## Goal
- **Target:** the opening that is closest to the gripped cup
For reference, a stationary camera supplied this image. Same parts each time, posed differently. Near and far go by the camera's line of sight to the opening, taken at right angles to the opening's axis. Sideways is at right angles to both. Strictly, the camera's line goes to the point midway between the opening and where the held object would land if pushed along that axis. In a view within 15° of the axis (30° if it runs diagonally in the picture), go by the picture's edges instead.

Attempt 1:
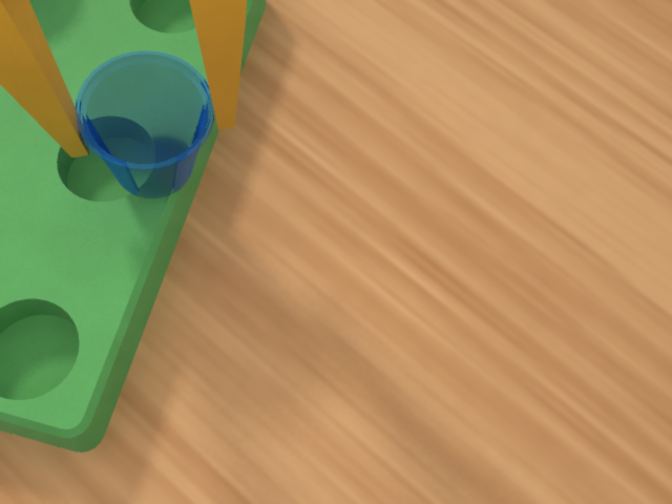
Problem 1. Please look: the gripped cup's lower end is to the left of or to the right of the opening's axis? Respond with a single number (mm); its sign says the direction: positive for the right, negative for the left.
12

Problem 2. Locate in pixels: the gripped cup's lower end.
x=153, y=163

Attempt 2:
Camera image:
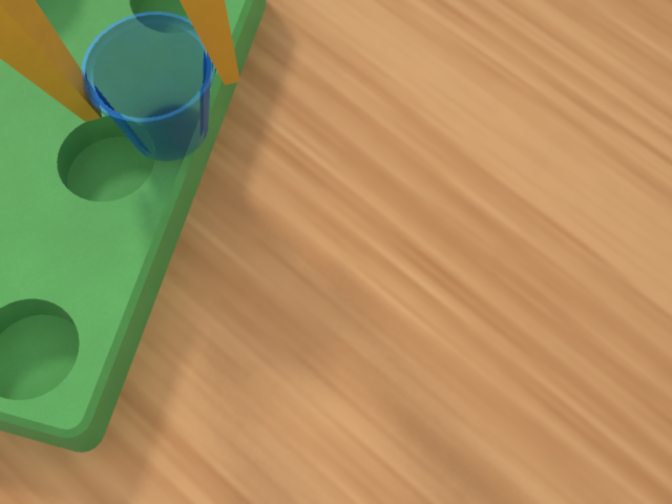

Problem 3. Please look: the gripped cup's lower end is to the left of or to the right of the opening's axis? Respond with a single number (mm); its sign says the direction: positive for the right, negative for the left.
20

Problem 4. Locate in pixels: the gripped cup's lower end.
x=169, y=127

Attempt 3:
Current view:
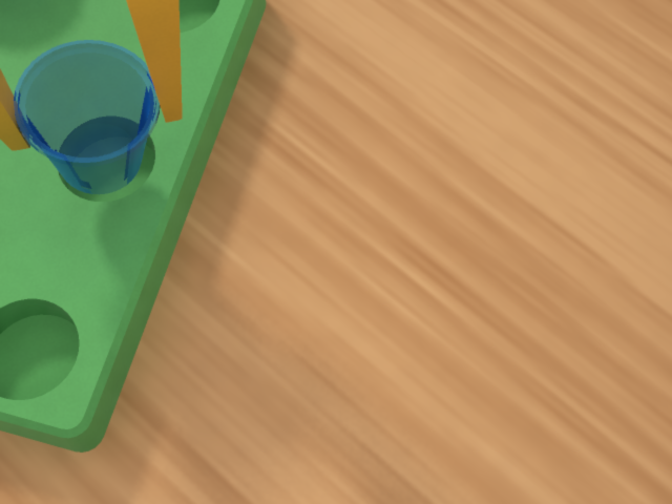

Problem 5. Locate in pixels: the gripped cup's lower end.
x=99, y=157

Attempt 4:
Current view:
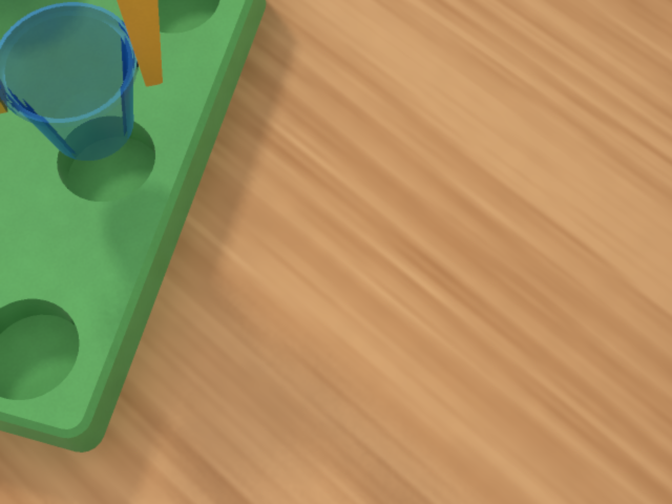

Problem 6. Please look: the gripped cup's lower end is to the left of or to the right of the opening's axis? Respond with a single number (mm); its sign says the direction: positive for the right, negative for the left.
0

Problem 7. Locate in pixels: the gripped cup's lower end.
x=91, y=124

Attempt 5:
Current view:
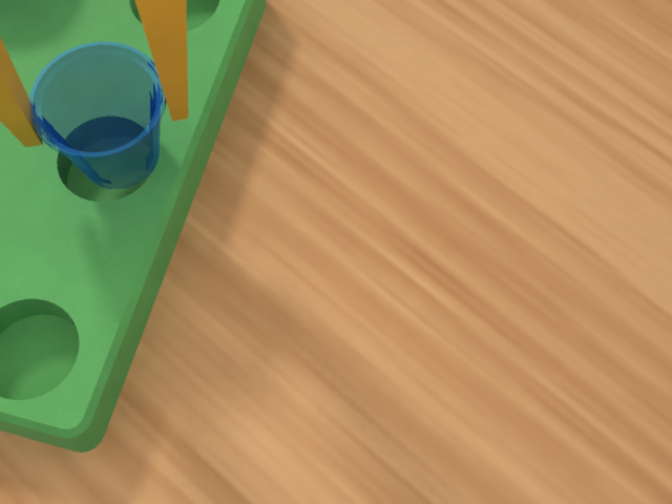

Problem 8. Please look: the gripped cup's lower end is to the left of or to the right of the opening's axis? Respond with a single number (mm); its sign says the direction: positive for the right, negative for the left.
4

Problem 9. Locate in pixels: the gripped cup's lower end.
x=120, y=154

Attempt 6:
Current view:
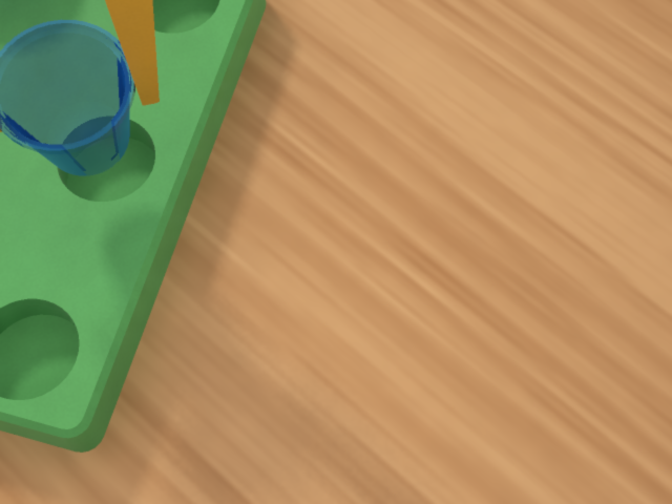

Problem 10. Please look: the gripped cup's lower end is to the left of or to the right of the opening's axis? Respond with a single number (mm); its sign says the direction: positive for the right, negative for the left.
-2

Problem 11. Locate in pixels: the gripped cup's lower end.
x=87, y=137

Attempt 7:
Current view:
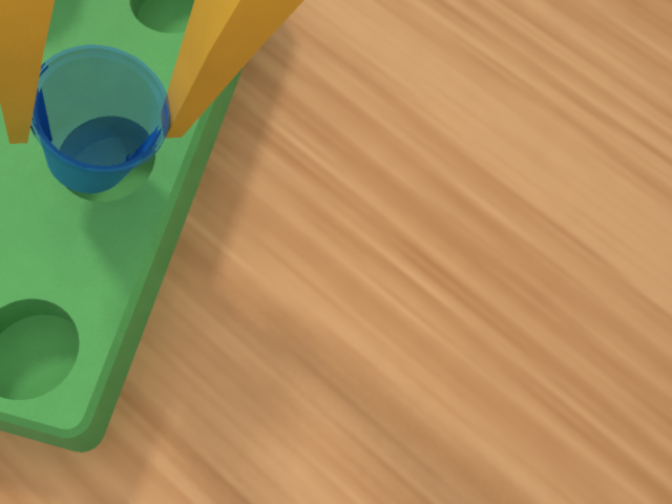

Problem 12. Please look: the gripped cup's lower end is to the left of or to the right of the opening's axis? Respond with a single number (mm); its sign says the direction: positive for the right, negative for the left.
-4

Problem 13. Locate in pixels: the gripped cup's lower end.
x=87, y=155

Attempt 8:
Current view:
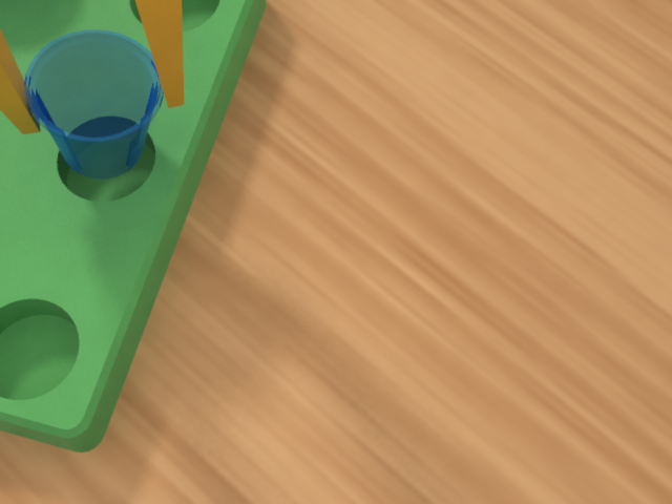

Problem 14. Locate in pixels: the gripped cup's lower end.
x=102, y=145
